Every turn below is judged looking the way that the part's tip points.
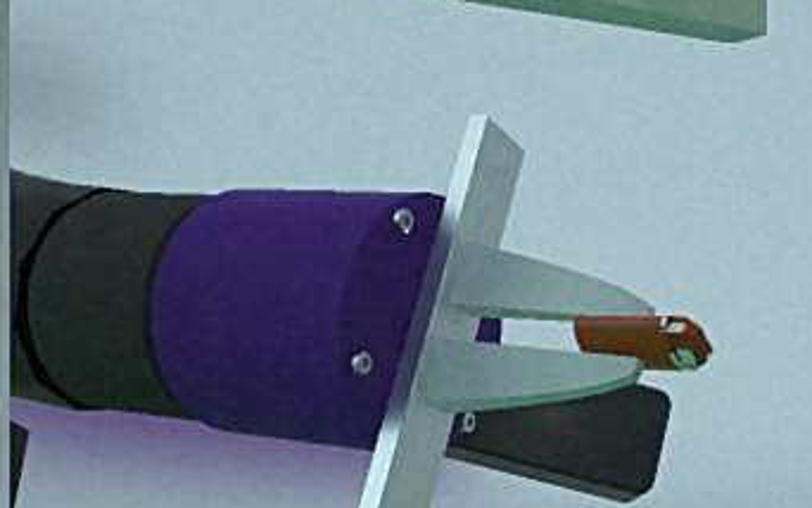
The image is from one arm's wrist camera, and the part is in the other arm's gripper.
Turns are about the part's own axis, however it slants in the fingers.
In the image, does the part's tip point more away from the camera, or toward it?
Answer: Toward
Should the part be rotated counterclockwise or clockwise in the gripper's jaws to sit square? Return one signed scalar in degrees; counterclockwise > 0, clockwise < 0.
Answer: -27
